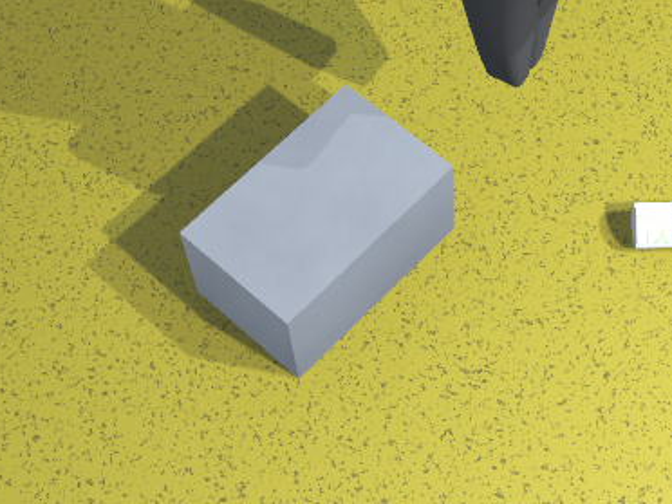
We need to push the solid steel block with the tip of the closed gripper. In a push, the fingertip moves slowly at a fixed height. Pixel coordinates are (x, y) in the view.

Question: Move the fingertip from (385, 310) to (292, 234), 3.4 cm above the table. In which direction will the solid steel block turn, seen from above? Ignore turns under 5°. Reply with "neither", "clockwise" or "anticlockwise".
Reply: clockwise
